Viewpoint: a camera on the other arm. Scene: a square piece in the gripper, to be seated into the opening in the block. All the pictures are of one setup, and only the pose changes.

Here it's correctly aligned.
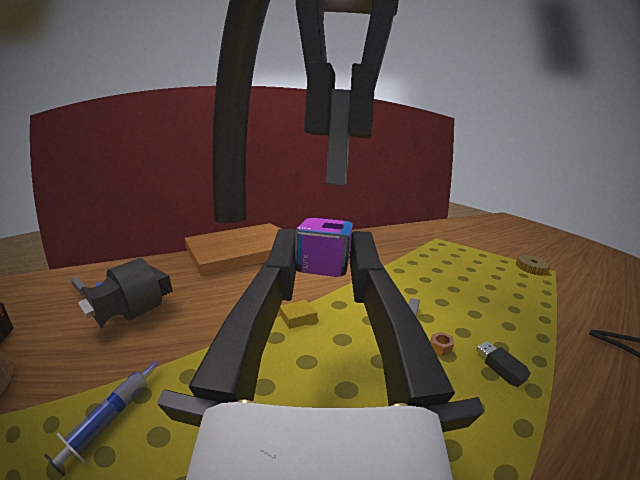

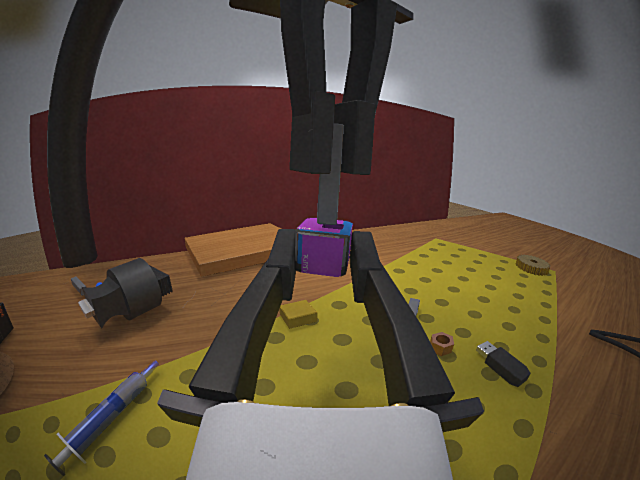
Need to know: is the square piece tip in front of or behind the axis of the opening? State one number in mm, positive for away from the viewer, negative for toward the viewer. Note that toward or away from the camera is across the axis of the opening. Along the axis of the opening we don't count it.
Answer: -7.6

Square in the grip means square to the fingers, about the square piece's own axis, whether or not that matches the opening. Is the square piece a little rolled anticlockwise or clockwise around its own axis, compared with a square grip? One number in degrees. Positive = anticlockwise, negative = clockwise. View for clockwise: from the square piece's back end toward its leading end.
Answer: -31

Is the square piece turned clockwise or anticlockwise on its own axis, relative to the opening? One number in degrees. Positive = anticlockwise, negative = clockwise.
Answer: 11

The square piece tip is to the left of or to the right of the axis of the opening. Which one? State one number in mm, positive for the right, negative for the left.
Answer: -3.3

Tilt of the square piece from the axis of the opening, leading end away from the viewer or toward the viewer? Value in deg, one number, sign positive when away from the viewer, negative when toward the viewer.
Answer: 0

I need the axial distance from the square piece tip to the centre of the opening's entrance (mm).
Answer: 3.5 mm

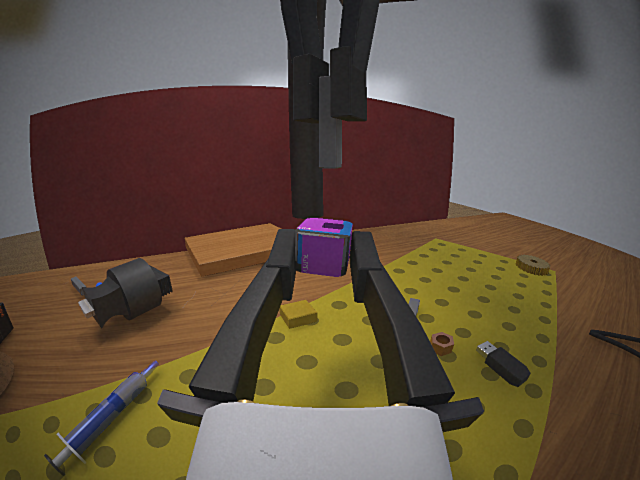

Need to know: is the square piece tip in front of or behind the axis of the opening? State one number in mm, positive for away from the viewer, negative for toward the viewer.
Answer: 3.0

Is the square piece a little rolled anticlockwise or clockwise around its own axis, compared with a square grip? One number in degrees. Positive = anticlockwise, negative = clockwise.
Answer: 9

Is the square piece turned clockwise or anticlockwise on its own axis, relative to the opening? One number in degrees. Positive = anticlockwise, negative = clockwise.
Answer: -13

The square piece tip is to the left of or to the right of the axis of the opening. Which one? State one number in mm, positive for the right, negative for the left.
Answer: -3.3

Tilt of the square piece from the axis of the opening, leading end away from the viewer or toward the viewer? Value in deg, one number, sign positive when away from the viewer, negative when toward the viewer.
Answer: 0

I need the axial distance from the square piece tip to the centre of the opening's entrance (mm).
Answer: 28.5 mm

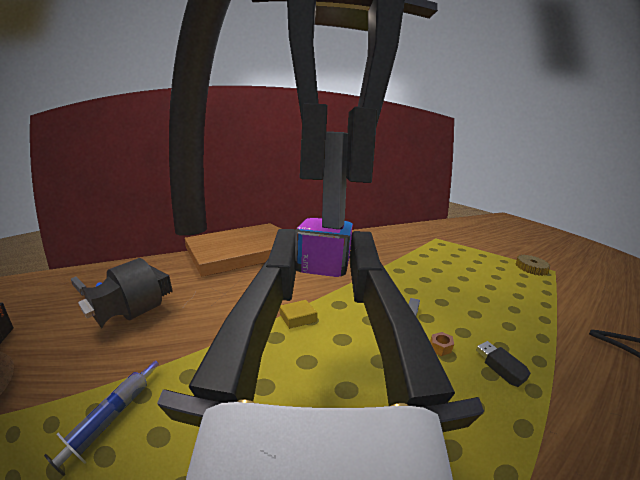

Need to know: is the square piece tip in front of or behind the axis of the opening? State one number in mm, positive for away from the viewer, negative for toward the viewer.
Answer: -1.9

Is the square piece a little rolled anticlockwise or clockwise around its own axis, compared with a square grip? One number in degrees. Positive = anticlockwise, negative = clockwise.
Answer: -24

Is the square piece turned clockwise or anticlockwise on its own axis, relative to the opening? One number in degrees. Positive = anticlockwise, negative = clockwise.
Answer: -13

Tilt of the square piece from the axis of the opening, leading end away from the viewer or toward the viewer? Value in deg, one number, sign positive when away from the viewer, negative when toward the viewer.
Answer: 2

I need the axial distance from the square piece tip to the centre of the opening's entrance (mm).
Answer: 0.4 mm

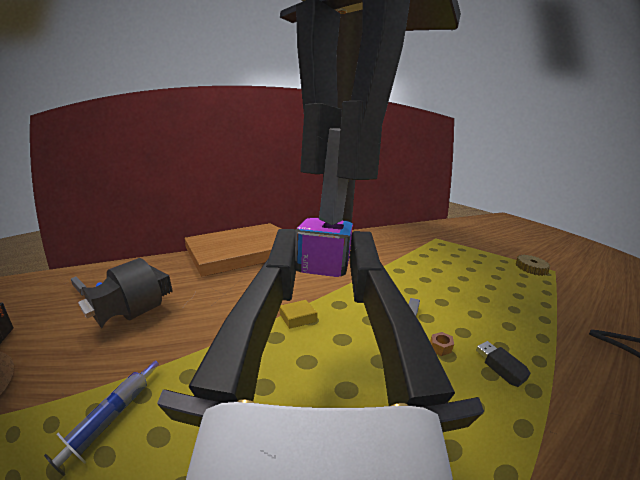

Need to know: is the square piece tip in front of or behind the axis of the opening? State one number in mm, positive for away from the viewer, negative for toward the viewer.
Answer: 1.9

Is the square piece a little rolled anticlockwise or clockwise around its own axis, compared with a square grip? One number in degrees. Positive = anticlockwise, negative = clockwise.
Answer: 1

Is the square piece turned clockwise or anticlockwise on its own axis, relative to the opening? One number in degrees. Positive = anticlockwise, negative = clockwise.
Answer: -29

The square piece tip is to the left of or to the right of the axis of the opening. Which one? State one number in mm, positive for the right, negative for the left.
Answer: -1.5

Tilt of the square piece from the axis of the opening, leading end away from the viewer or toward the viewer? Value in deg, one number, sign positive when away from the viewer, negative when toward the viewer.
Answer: 9

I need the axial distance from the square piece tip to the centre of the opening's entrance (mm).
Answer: 2.2 mm

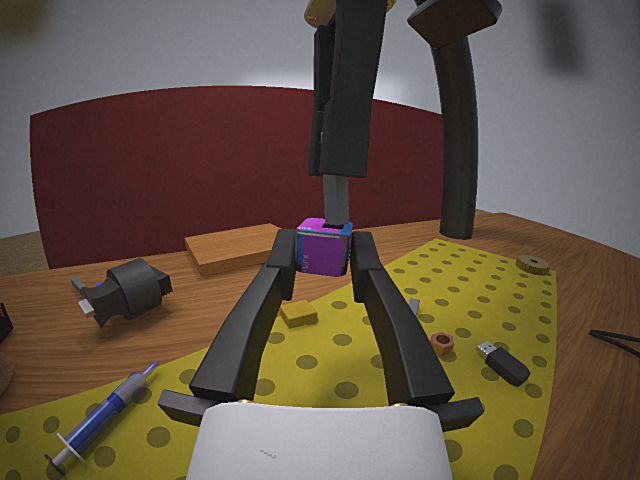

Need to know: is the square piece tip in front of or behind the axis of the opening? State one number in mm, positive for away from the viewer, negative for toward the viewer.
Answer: -0.7

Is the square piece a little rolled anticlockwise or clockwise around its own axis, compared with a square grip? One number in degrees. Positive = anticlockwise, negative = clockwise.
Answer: 31

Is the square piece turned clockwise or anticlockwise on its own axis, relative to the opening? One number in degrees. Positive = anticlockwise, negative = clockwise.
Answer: -33

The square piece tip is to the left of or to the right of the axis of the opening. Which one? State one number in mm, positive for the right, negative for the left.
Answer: 2.0

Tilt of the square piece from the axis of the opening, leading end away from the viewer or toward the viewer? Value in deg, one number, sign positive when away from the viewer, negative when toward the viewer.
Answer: -6

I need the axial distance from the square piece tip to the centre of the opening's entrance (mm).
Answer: 1.3 mm
